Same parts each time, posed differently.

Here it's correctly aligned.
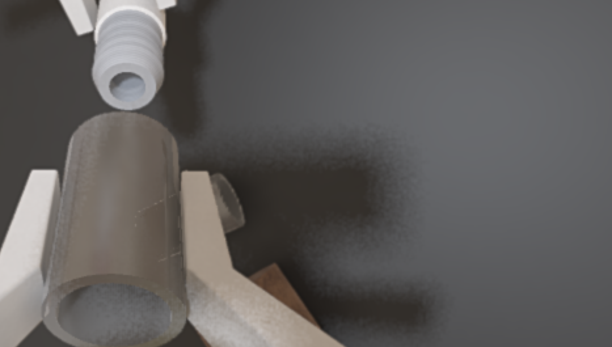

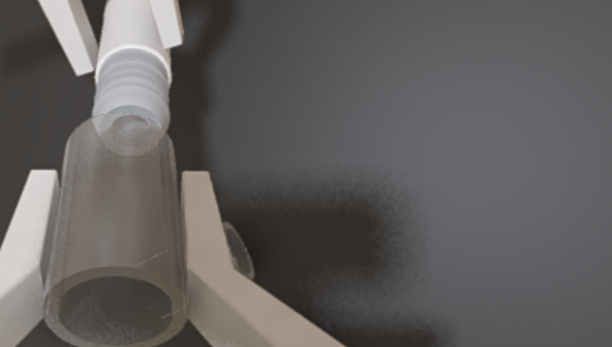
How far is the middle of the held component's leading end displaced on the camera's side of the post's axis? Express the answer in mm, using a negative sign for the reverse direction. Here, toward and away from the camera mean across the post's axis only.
-0.5
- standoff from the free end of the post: 7.0 mm

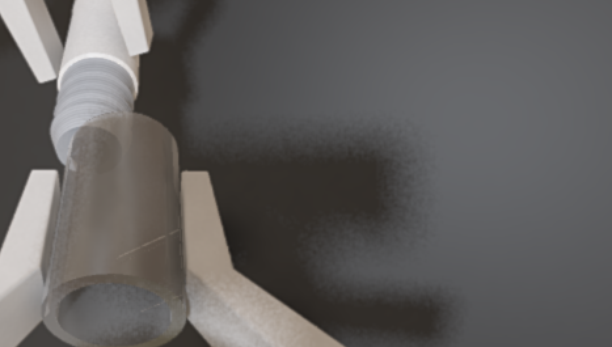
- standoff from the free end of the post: 0.4 mm

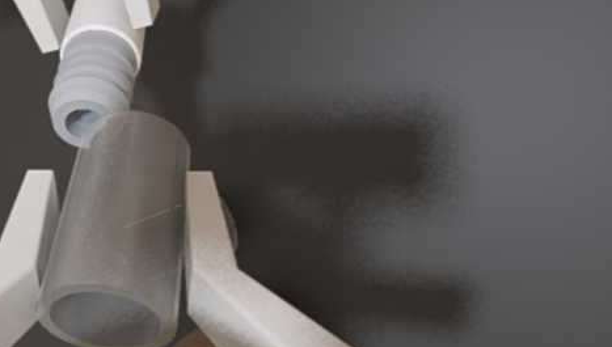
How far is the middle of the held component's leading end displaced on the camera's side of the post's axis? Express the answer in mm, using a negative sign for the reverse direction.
-1.3
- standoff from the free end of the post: 3.0 mm

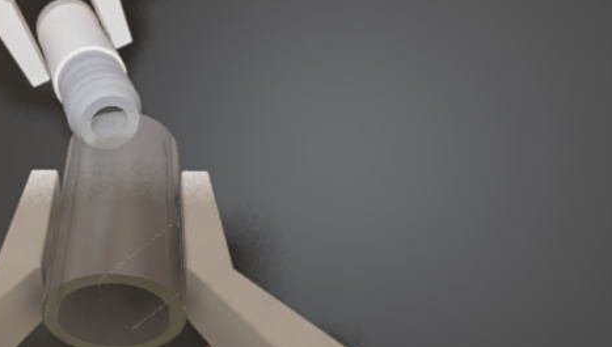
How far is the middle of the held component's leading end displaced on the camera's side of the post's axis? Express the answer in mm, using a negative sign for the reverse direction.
-0.2
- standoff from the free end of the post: 11.2 mm
